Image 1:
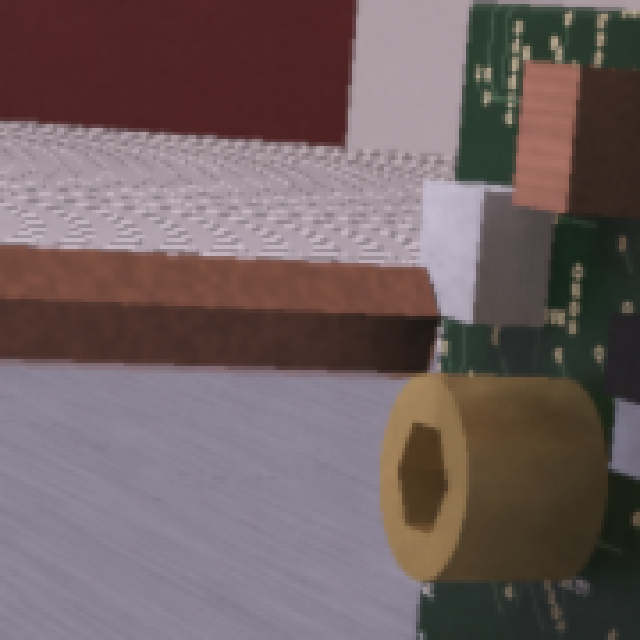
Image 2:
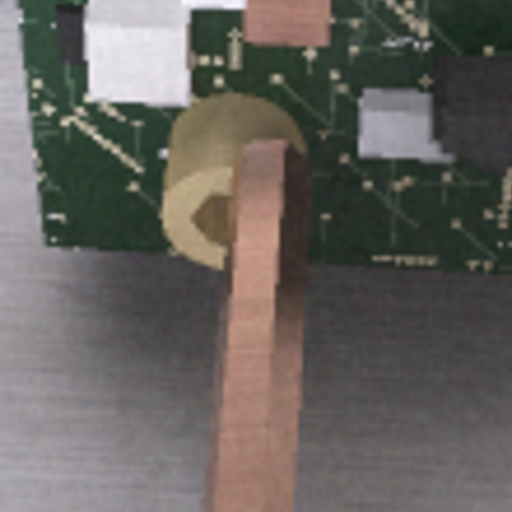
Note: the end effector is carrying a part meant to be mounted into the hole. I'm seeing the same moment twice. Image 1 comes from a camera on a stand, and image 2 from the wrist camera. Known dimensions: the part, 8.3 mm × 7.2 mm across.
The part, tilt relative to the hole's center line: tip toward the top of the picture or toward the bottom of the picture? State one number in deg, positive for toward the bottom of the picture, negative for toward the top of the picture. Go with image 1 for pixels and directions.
0

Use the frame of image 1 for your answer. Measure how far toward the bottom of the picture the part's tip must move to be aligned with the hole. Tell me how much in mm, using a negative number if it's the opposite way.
10.5

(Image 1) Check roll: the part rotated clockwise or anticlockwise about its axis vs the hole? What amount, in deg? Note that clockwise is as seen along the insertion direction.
13° anticlockwise

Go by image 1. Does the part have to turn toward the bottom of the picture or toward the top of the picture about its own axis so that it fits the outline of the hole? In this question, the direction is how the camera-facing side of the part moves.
Down

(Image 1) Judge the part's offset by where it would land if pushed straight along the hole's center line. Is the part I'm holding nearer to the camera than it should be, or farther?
It's nearer than it should be.

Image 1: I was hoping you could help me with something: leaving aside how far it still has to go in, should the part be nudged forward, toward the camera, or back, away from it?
back
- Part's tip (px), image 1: (419, 324)
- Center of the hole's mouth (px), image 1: (422, 477)
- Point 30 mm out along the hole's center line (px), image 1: (14, 469)
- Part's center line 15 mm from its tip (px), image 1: (213, 315)
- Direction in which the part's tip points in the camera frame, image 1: [0.91, -0.03, 0.42]
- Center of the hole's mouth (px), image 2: (230, 220)
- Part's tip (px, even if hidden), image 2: (272, 165)
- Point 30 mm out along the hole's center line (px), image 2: (211, 445)
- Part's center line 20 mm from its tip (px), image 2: (261, 317)
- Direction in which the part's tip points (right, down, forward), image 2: [0.04, -0.87, 0.50]
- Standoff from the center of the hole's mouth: 3.3 mm
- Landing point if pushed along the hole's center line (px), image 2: (274, 142)
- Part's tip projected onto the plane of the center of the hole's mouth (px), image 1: (462, 325)
